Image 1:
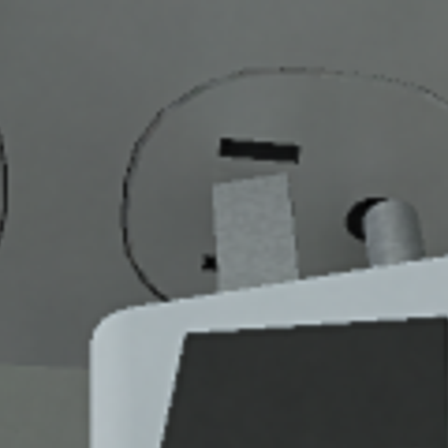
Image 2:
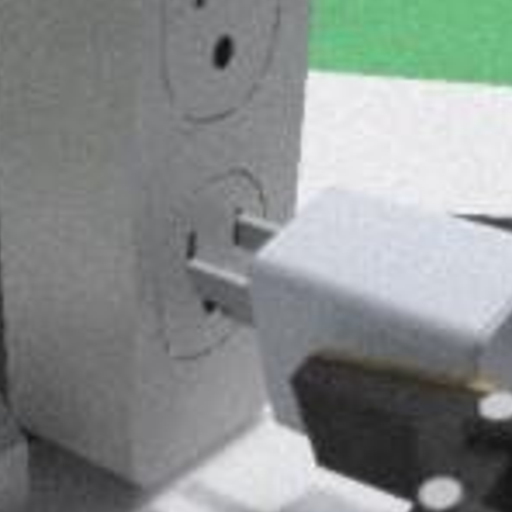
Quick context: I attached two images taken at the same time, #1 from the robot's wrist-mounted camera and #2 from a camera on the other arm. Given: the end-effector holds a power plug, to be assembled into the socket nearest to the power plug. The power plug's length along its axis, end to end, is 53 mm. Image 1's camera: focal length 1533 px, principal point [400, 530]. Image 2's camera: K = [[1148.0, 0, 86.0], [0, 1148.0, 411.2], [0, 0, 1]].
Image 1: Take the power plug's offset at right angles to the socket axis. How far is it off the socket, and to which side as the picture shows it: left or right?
1 mm to the right

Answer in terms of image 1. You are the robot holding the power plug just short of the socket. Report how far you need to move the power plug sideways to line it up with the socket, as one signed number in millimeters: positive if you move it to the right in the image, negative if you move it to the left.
-1 mm

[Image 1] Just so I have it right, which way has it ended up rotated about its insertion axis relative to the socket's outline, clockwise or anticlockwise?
Anticlockwise

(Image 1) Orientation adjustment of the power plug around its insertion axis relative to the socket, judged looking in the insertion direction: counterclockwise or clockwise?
clockwise

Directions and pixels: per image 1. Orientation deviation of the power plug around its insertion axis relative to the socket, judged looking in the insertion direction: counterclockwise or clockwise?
counterclockwise

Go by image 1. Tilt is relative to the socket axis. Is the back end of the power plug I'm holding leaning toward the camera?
No.

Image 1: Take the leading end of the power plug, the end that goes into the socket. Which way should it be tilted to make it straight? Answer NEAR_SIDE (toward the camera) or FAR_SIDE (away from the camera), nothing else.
FAR_SIDE

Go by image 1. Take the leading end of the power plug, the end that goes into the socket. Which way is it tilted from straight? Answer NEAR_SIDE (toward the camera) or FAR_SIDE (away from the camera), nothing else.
NEAR_SIDE
